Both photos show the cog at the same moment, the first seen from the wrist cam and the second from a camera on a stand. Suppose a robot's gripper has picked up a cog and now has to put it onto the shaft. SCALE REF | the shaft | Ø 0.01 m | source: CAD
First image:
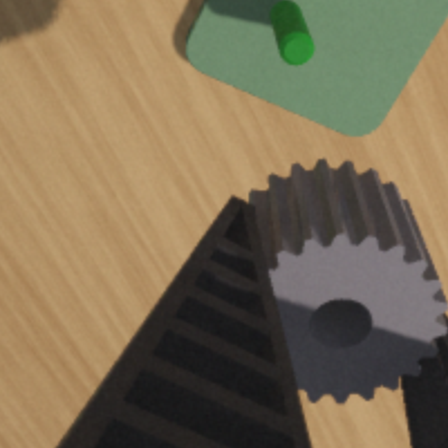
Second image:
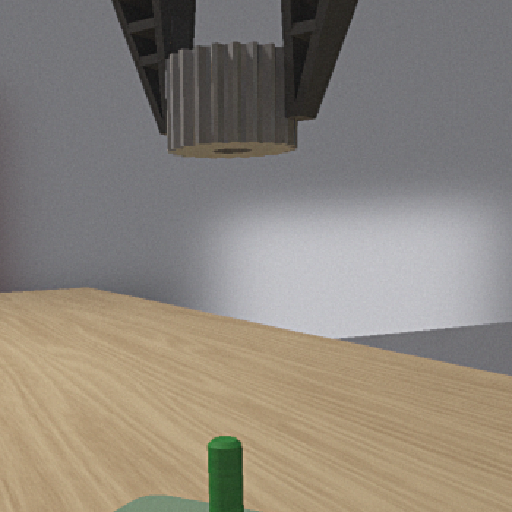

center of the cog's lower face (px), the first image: (322, 239)
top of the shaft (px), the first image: (297, 50)
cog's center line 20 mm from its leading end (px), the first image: (337, 308)
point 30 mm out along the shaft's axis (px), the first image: (311, 95)
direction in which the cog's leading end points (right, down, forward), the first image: [0.01, -0.40, 0.92]
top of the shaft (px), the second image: (224, 439)
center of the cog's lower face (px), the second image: (232, 150)
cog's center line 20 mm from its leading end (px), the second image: (231, 74)
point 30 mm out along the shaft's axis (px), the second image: (221, 334)
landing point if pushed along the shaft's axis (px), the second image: (239, 431)
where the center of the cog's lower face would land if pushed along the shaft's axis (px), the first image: (281, 76)
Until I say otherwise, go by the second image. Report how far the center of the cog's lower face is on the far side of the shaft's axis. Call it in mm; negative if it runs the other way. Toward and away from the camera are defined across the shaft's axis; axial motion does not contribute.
7.7
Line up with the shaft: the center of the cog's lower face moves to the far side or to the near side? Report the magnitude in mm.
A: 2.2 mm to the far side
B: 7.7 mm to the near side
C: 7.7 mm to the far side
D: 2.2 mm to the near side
B
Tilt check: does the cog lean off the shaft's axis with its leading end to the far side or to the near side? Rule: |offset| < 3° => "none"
none
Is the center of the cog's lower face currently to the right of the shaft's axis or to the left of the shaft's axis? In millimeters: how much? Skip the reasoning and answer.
right, 4.3 mm
